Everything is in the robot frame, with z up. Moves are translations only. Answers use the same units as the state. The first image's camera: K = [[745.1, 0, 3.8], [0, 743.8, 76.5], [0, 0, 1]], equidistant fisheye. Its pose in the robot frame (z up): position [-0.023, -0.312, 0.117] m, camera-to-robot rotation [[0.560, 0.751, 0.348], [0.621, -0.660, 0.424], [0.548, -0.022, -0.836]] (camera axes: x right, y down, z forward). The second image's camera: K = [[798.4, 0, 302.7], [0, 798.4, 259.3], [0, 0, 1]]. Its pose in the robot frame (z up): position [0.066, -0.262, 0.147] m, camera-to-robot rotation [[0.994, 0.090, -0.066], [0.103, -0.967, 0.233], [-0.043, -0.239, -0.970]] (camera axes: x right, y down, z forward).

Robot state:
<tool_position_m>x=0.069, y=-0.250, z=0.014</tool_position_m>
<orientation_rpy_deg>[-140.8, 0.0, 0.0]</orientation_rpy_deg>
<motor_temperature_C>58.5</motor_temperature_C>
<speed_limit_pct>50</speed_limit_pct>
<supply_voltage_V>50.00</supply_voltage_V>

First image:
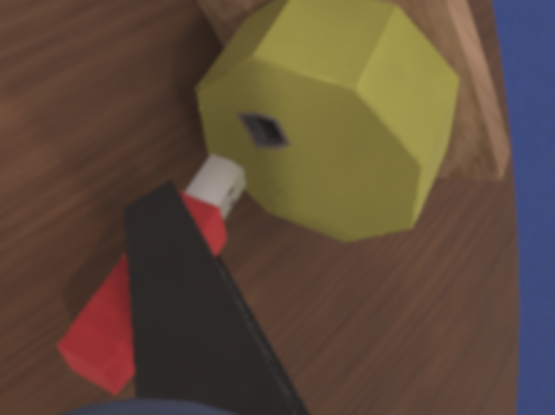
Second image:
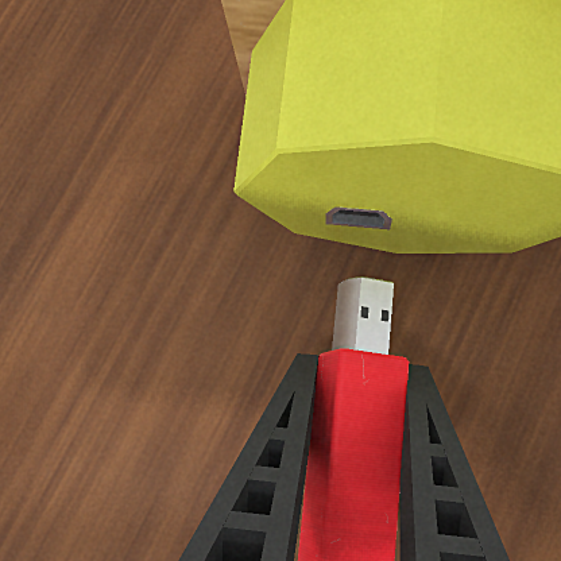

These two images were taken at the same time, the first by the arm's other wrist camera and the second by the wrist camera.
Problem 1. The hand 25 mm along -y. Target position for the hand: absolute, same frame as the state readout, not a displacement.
x=0.069, y=-0.275, z=0.014
